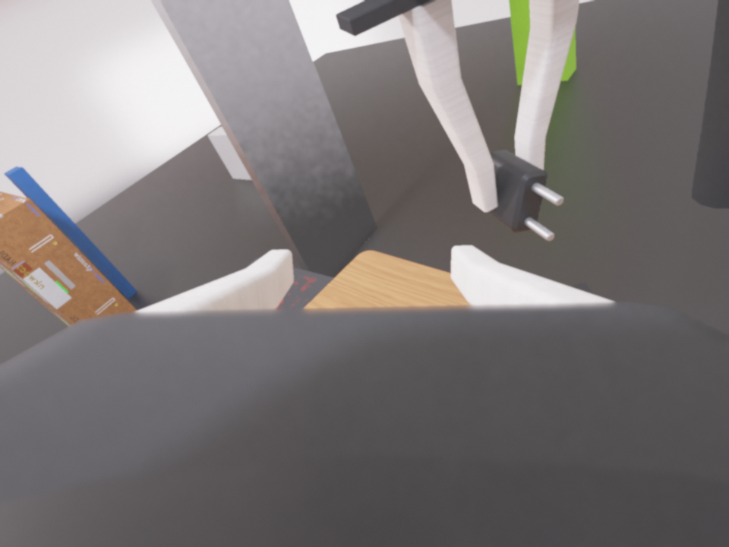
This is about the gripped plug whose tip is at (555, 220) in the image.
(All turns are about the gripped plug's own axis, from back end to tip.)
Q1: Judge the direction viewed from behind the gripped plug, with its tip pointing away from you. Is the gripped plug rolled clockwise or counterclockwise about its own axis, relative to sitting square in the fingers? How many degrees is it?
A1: counterclockwise, 18.8 deg
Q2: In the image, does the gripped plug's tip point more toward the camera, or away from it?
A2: toward
